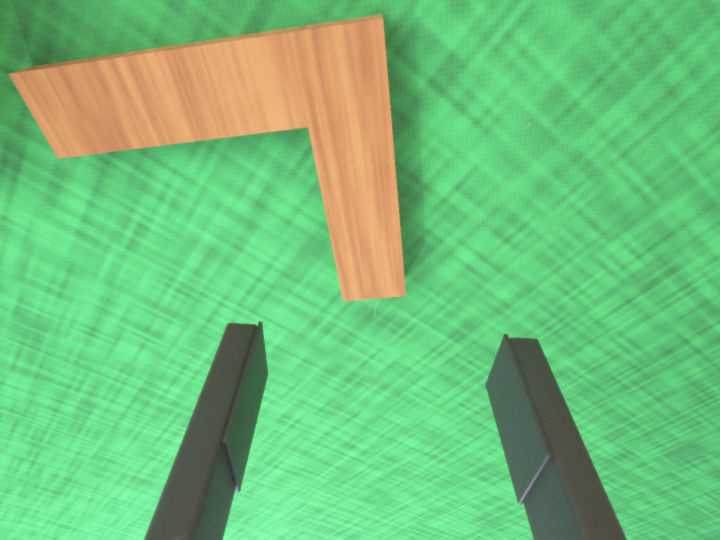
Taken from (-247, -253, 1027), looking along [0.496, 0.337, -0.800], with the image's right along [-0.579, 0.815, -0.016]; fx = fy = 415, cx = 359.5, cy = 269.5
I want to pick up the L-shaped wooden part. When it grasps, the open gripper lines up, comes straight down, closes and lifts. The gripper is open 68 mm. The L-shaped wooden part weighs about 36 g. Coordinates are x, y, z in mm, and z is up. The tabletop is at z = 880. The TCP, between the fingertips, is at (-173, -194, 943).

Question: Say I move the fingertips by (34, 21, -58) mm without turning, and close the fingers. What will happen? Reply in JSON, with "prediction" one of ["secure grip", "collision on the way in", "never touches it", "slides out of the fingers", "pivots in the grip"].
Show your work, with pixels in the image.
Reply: Open fingertips: (296, 315) and (442, 322)
Their height above the table: 6 mm
Way in: clear.
Between the pads: nothing. They close 4 mm to the side of it.
Answer: {"prediction": "never touches it"}
